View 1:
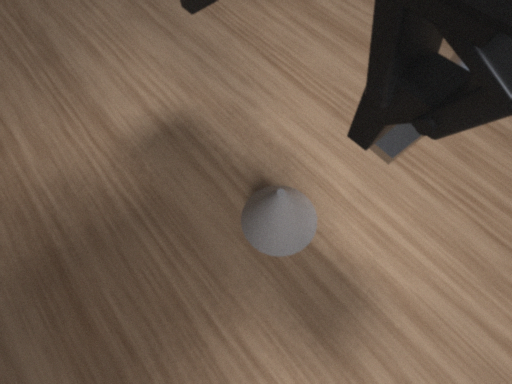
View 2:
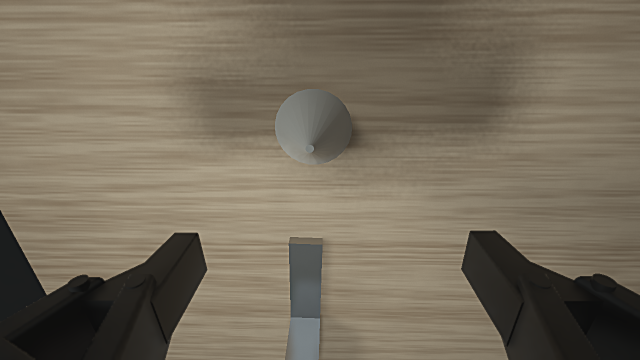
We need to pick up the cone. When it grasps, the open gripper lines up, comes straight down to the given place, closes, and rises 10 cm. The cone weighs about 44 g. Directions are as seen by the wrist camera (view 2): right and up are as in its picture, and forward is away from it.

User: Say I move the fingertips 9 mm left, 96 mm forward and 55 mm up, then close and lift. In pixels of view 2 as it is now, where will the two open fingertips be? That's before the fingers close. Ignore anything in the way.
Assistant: (246, 135) and (379, 132)

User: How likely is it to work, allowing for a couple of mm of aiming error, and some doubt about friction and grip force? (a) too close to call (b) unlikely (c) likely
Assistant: a
